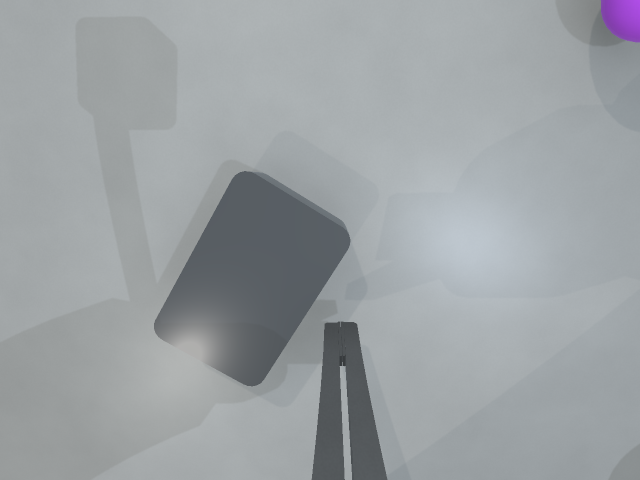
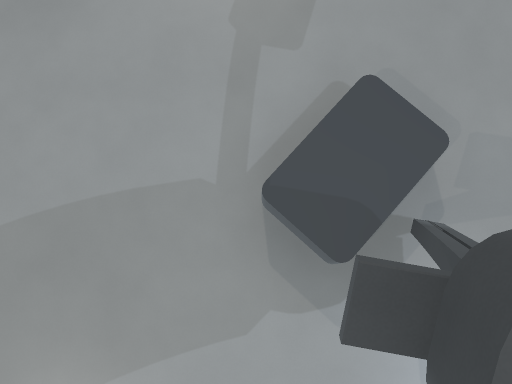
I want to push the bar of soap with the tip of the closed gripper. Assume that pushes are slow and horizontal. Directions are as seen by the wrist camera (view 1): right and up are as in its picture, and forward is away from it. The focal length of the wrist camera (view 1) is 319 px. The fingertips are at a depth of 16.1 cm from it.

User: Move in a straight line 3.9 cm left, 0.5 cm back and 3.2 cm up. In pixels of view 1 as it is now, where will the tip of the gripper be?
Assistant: [260, 264]

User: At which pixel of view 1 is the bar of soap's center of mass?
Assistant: [255, 277]

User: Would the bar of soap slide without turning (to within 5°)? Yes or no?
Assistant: No
